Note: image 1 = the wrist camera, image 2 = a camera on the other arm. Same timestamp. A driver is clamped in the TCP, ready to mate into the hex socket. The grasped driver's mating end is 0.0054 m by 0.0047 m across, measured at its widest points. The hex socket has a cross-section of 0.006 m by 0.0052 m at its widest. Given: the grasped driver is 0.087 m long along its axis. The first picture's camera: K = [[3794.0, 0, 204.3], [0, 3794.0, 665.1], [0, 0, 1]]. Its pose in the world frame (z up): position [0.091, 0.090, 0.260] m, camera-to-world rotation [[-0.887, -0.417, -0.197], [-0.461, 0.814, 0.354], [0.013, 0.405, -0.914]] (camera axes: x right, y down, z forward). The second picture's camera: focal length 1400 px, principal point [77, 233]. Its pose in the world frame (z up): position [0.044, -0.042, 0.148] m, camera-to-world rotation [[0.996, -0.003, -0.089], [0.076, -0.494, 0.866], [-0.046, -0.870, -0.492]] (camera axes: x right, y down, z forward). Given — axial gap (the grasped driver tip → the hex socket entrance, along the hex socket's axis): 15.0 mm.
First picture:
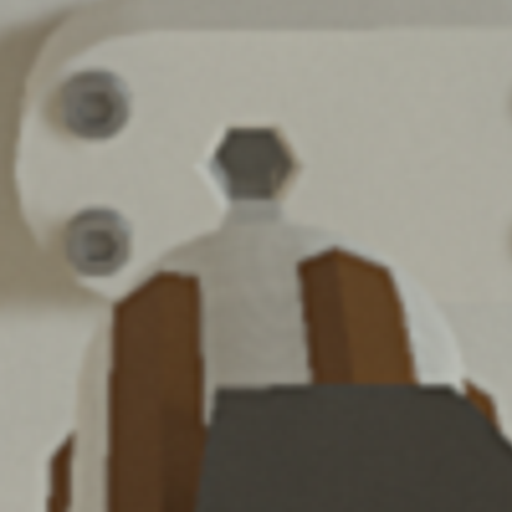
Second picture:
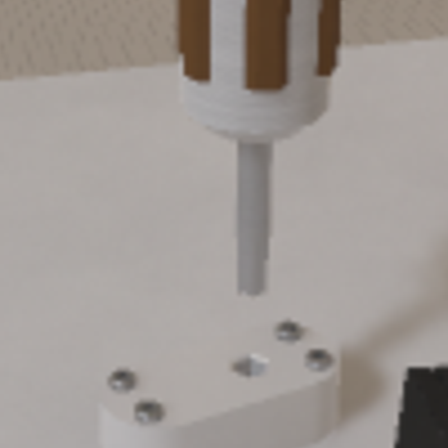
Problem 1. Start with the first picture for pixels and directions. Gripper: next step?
It's lined up and straight, so guide it straight in.
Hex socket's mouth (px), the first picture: [250, 167]
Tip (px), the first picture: [256, 233]
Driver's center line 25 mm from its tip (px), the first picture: [267, 362]
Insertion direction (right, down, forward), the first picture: [-0.01, -0.40, 0.91]
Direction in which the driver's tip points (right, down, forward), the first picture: [-0.01, -0.40, 0.91]
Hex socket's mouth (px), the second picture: [250, 365]
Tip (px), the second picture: [252, 289]
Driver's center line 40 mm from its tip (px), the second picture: [256, 59]
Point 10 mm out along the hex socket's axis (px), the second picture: [251, 314]
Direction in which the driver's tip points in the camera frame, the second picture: [0.05, 0.87, 0.49]
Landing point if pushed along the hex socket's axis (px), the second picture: [250, 365]
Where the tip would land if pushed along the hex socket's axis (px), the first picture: [250, 166]
